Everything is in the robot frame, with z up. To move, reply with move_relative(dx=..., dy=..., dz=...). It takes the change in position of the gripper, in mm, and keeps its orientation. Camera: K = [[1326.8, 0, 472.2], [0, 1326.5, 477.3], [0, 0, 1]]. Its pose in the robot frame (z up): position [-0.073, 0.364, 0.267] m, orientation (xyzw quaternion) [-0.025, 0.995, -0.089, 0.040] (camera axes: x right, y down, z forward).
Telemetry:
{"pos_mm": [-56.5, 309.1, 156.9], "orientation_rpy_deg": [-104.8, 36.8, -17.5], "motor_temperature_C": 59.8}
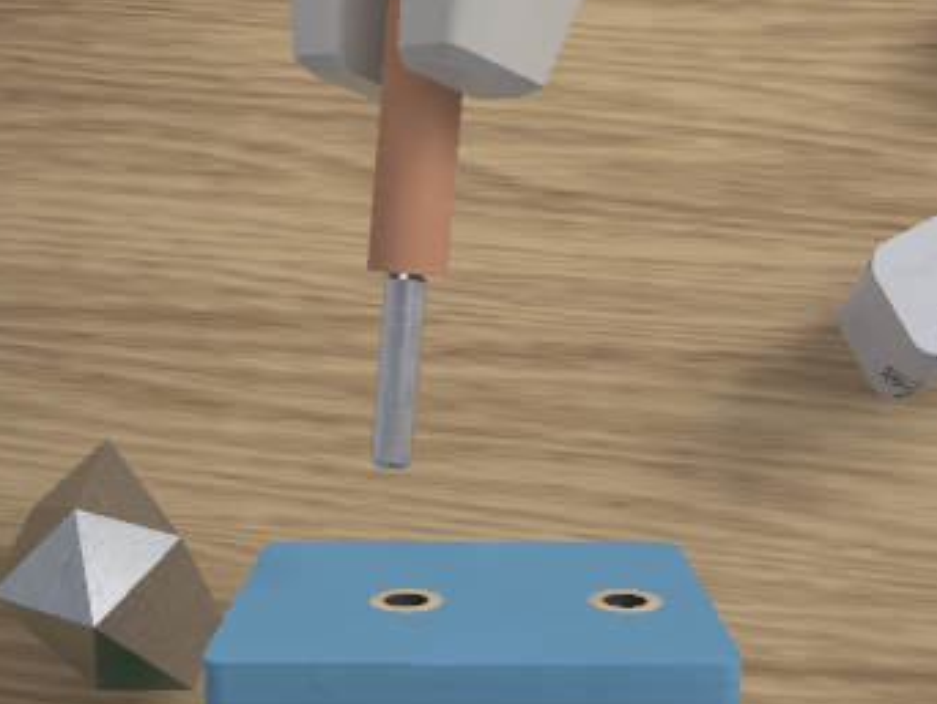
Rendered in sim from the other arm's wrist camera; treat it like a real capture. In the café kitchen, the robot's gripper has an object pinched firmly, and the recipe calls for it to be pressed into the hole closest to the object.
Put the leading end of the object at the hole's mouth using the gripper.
move_relative(dx=-1.6, dy=12.1, dz=-4.7)
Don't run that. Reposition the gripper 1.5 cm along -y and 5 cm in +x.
move_relative(dx=50.0, dy=-15.0, dz=0.0)
